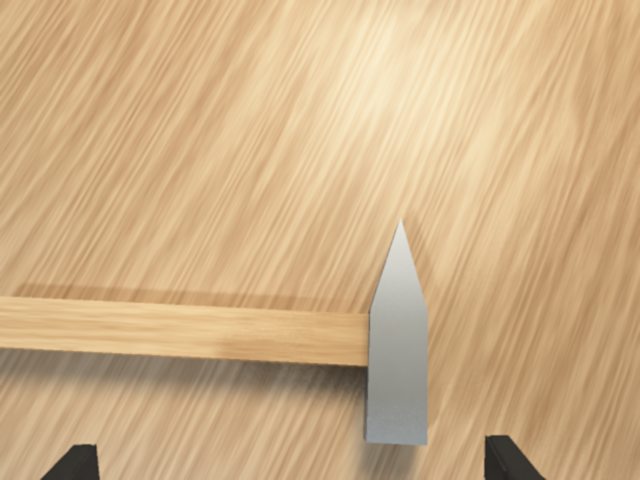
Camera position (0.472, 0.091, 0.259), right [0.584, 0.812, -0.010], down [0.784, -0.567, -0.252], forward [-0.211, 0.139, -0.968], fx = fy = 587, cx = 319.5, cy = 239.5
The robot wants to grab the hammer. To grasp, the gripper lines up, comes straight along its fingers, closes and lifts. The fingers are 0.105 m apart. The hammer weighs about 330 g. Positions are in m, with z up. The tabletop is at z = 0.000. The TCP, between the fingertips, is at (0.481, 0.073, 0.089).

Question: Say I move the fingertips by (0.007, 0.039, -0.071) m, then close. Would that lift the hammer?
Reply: Yes.
